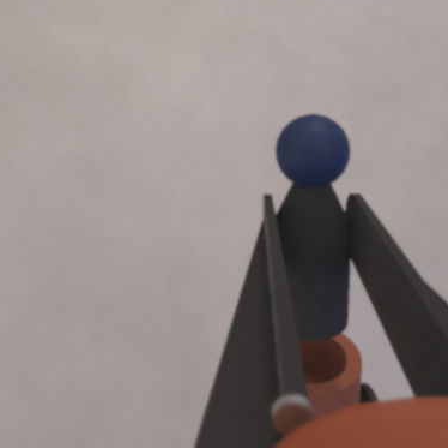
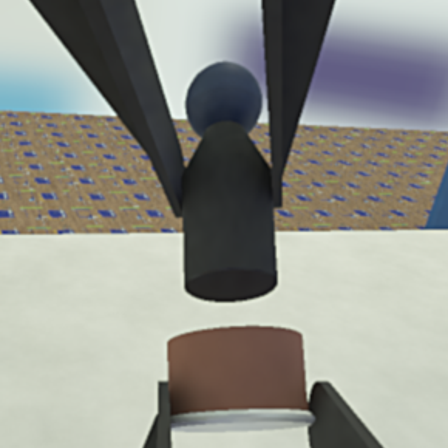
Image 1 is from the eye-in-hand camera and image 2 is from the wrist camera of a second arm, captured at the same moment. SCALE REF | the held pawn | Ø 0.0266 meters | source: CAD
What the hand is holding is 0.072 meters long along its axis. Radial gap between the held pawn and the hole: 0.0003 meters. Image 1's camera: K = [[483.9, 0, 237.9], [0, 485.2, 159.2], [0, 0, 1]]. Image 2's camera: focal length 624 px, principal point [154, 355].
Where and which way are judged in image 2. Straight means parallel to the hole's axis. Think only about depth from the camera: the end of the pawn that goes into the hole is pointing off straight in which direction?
Toward the camera

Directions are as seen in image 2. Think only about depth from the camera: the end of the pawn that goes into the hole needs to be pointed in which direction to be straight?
Away from the camera
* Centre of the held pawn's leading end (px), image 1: [309, 318]
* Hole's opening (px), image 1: [308, 355]
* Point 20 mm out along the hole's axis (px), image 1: [309, 308]
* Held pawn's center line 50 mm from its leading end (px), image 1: [311, 181]
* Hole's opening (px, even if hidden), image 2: [233, 341]
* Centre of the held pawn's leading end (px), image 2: [230, 287]
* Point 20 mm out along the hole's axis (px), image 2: [230, 272]
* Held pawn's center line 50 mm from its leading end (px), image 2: [224, 133]
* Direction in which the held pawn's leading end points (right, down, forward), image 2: [0.01, 0.97, -0.26]
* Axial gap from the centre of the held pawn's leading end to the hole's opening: 15 mm
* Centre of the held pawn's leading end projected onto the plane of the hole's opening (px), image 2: [233, 341]
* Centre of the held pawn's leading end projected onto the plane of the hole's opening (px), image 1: [308, 355]
